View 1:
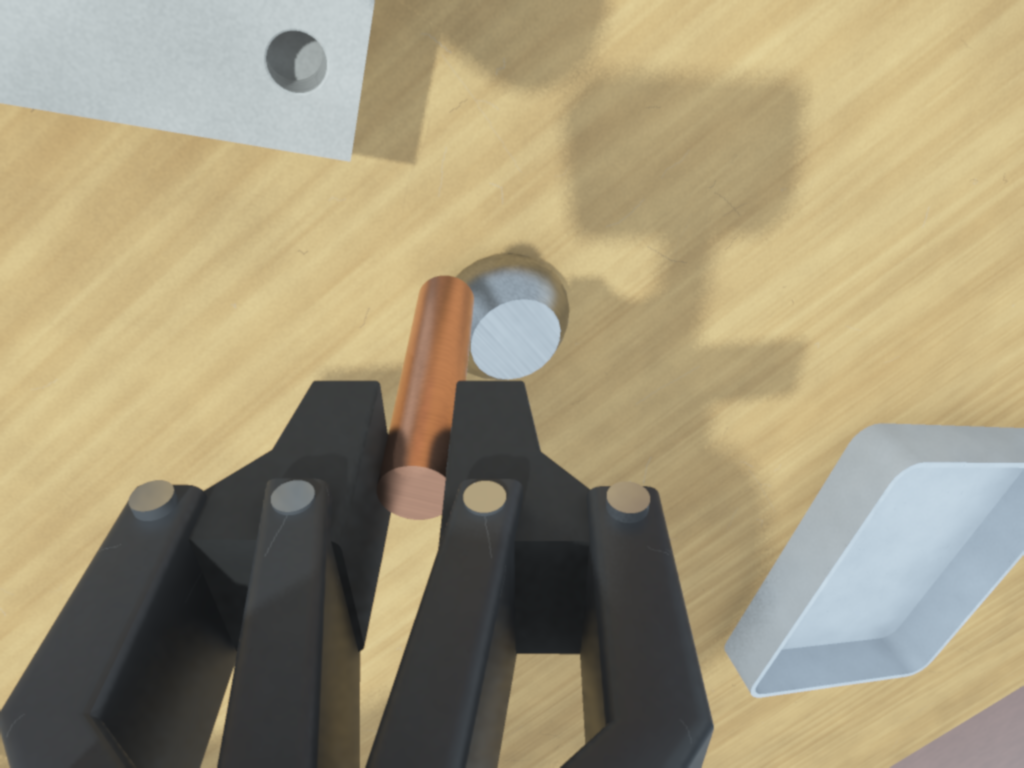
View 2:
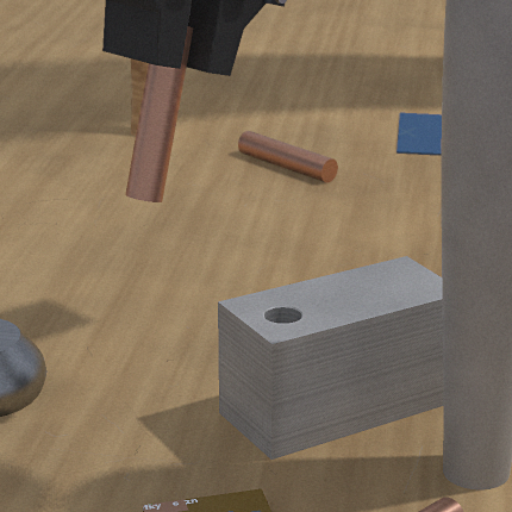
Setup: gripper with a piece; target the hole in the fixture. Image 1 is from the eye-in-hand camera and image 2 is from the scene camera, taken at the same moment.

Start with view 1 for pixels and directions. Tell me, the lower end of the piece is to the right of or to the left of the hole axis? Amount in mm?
right, 9.4 mm

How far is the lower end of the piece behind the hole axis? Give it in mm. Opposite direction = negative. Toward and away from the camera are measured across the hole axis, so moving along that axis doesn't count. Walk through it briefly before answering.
View 1: tip at [446, 299], hole at [297, 63]
View 2: tip at [143, 198], hole at [283, 314]
Let g be the gap along the axis, d the offset away from view 1's camera, and s the offset to the right in view 1
s ≈ 9.4 mm
In view 1 it looks 42.5 mm out along the axis: 0.22 g + 0.97 d - 0.14 s = 42.5
In view 2 it looks 31.6 mm out along the axis: 0.9 g + 0.21 d - 0.39 s = 31.6
Solving: g = 30.2 mm, d = 38.3 mm
Final answer: +38.3

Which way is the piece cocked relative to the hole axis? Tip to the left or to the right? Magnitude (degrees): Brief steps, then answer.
Tip at [446, 299]
30 mm back along its center line: [429, 405]
If it were straight, that would be at [489, 395]
The difference has a component of 59.6 px to the left
At about 6.67 px/mm, that's 59.6 / 6.67 = 8.9 mm
Its tail end leans asin(8.9 / 30) = 17° that way, so its tip points to the right
Final answer: right, 17 degrees
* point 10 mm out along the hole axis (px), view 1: [300, 76]
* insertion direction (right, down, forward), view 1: [-0.29, -0.57, 0.77]
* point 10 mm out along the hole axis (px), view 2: [283, 282]
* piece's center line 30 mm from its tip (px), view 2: [163, 90]
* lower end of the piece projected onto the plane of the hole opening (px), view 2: [147, 296]
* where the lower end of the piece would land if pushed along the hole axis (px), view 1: [415, 232]

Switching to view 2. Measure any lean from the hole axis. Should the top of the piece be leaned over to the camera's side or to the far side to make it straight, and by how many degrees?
To the camera's side, 14 degrees.

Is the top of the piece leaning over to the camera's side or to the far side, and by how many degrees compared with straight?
To the far side, 14 degrees.
